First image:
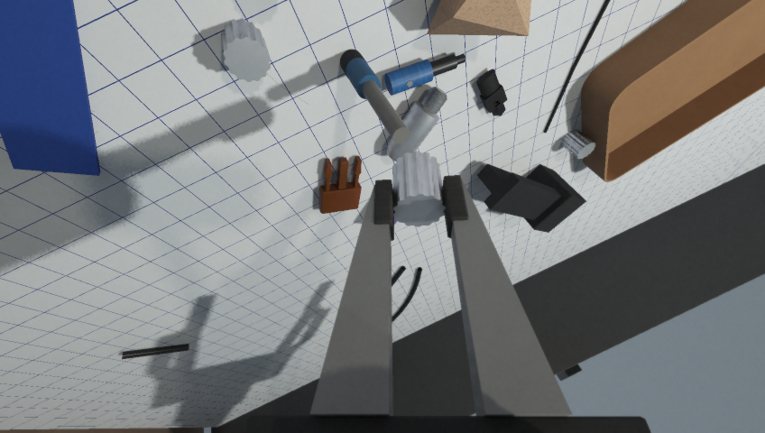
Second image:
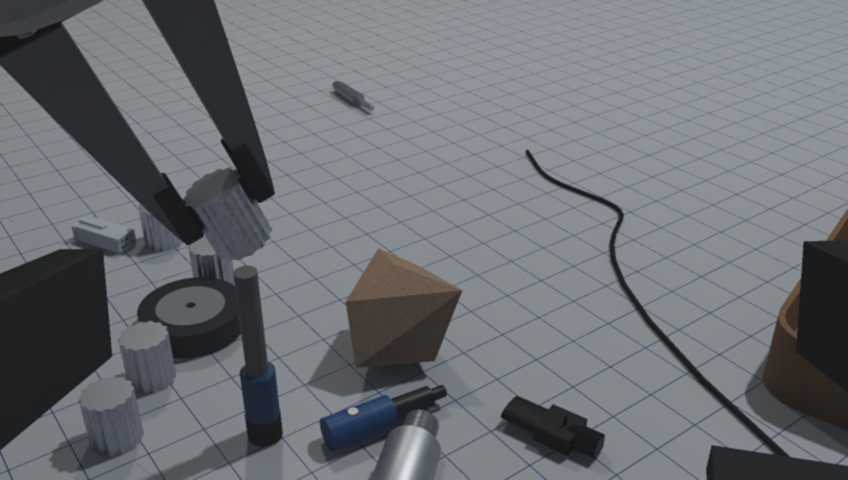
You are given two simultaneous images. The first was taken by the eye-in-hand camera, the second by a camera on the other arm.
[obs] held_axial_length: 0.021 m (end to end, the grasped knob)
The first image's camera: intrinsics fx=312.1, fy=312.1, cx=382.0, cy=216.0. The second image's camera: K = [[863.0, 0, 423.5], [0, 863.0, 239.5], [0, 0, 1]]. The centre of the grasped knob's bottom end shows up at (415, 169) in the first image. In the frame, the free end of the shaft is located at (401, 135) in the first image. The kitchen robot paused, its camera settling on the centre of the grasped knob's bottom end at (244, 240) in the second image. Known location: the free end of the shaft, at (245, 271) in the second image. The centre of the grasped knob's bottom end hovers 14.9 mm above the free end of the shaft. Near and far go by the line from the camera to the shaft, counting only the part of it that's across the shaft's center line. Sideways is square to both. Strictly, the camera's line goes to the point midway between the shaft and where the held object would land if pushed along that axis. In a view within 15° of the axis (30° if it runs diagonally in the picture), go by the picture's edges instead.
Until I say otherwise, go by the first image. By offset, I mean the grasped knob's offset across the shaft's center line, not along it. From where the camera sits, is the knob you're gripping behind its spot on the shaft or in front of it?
Behind
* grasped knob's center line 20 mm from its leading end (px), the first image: (418, 208)
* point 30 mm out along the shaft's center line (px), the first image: (434, 184)
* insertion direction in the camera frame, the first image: [-0.35, -0.72, 0.59]
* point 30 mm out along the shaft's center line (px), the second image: (235, 189)
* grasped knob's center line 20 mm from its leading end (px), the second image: (214, 191)
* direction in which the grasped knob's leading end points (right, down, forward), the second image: [0.32, 0.73, 0.61]
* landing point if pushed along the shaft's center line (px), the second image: (249, 280)
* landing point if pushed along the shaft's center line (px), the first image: (401, 146)
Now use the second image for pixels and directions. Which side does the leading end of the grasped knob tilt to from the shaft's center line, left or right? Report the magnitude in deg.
right, 21°
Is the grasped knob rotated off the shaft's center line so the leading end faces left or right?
right
